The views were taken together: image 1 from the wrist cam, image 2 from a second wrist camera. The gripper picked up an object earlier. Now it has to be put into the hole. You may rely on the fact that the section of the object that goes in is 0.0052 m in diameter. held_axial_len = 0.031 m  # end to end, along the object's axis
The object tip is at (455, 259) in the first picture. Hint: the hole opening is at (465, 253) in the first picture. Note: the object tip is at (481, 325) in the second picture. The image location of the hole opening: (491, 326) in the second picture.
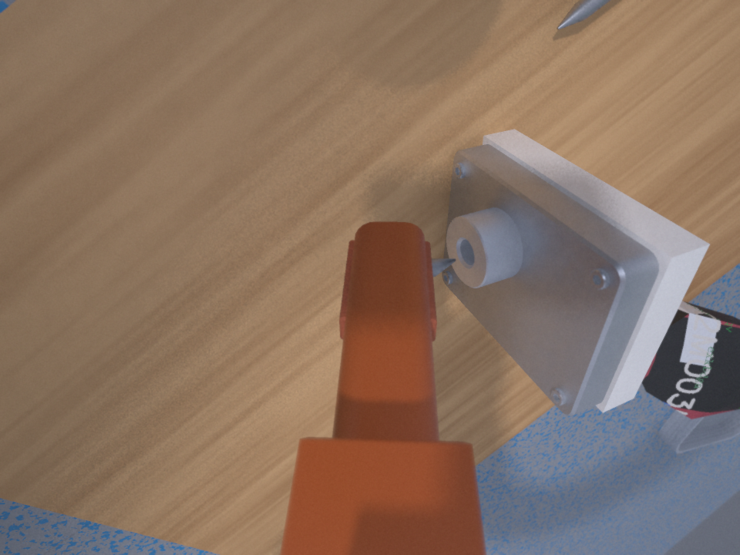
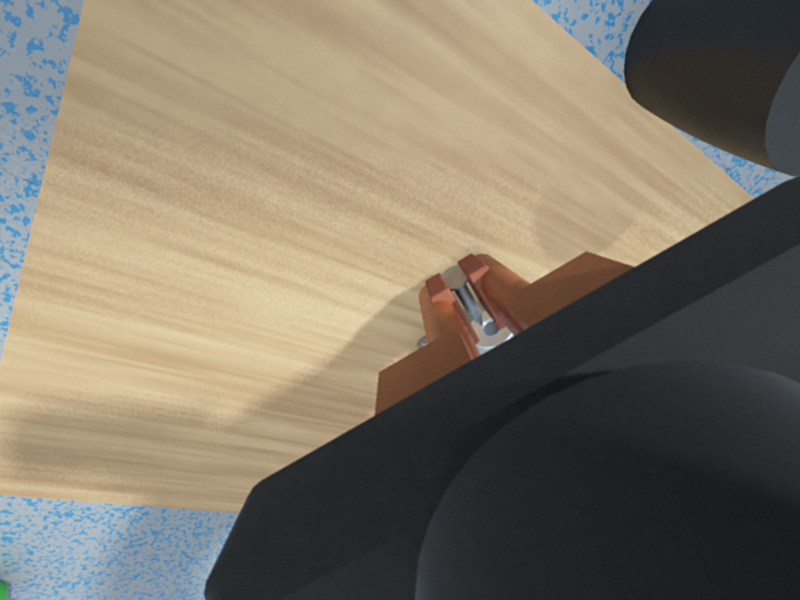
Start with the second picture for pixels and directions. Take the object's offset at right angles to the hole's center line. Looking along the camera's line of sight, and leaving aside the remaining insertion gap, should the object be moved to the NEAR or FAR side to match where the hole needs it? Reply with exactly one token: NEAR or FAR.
NEAR

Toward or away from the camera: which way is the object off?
Away from the camera

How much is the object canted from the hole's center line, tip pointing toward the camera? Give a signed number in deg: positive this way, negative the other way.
-3

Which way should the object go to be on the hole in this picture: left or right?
right

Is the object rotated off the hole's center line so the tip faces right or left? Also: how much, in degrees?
0 degrees

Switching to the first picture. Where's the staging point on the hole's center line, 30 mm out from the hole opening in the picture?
(367, 282)

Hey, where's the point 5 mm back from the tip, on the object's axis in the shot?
(440, 264)

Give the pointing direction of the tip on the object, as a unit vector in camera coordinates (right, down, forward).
[0.88, -0.30, 0.37]

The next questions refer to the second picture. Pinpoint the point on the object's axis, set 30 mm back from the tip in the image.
(455, 279)

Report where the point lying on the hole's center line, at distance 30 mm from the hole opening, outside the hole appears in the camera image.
(463, 278)

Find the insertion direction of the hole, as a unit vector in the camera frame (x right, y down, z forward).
[0.46, 0.63, 0.62]

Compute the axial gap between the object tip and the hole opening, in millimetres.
2.0 mm

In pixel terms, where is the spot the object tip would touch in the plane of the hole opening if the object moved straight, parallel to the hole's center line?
(483, 327)

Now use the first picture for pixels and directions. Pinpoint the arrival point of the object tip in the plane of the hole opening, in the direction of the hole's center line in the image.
(461, 258)

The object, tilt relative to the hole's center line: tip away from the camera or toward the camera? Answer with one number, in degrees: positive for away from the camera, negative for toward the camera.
3
